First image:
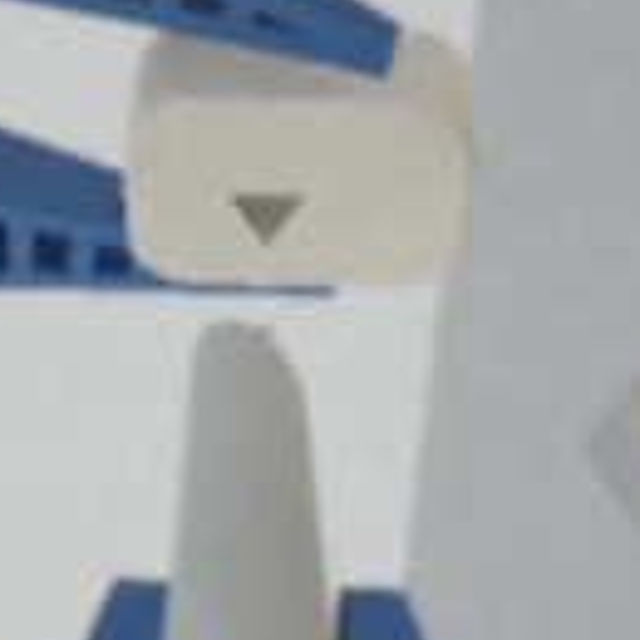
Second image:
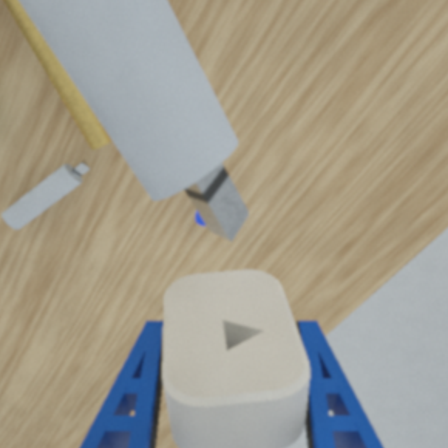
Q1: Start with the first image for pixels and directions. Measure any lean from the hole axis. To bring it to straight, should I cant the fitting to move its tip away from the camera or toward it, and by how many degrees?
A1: Tip toward the camera, 25°
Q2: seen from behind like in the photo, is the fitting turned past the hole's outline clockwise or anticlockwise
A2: anticlockwise
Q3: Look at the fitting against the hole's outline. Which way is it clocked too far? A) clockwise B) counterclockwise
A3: B
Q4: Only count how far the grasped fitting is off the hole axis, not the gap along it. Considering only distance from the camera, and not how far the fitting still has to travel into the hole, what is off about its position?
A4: It is too close to the camera
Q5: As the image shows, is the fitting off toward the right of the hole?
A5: No
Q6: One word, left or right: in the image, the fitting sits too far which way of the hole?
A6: left
